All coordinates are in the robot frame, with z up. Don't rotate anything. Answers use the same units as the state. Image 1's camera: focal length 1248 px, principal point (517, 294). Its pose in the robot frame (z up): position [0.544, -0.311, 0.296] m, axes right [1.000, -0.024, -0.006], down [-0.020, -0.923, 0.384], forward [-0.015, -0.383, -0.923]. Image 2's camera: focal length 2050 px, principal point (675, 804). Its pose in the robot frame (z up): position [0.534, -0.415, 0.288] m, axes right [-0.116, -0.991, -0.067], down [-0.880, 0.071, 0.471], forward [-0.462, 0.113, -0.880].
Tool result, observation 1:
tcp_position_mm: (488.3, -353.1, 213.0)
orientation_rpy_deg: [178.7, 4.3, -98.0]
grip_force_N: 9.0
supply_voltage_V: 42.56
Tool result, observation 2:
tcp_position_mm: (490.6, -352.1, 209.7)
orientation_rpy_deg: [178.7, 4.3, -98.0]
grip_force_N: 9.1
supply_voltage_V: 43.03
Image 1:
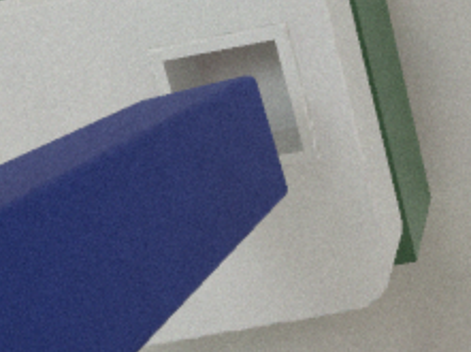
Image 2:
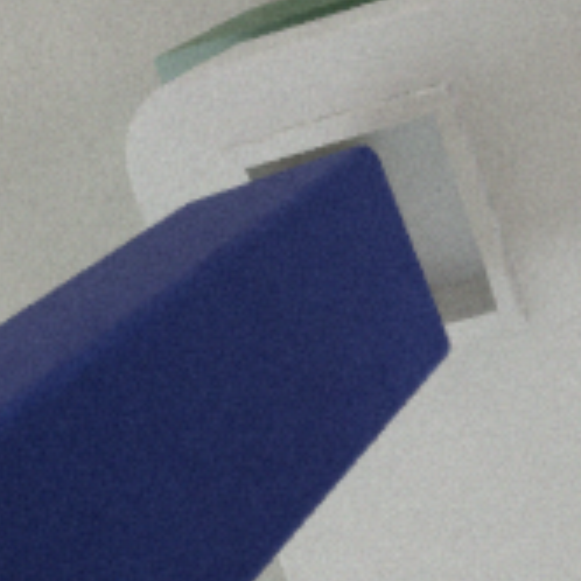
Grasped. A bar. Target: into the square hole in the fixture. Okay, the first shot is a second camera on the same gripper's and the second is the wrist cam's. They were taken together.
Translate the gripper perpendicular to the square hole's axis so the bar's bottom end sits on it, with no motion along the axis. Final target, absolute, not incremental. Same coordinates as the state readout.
(488.4, -351.7, 209.7)
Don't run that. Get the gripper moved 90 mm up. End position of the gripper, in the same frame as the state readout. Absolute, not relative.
(490.6, -352.1, 299.7)
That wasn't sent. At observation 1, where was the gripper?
(488.3, -353.1, 213.0)
